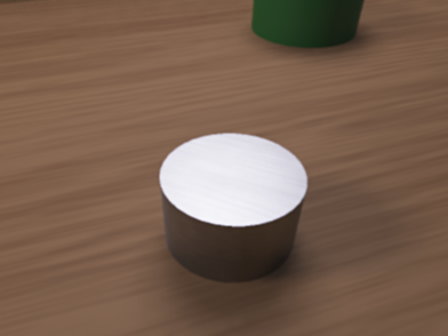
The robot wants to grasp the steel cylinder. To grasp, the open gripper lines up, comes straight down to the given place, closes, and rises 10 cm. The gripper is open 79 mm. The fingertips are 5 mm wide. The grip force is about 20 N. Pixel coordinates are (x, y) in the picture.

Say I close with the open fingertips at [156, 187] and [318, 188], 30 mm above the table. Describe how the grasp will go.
It's held firmly, and lifts cleanly.
